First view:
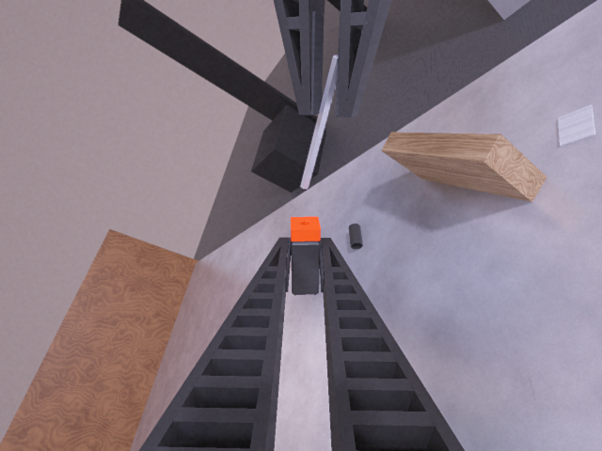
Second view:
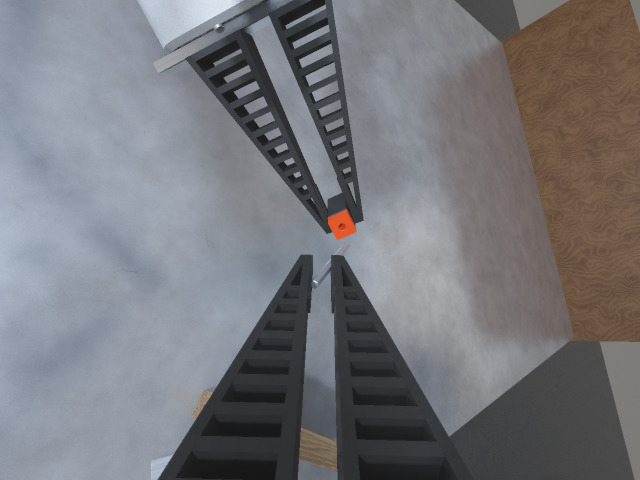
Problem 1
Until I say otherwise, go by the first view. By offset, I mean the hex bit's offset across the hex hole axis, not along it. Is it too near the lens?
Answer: No
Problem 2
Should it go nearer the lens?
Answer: Yes
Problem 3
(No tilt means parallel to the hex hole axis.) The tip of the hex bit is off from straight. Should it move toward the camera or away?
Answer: toward
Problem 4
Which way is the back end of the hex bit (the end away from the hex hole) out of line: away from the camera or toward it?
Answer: Toward it
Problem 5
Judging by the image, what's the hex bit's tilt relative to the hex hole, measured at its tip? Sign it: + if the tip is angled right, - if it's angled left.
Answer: -12°
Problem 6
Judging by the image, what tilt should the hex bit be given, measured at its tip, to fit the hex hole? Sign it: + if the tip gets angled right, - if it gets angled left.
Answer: 12°
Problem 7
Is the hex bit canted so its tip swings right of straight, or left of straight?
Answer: Left
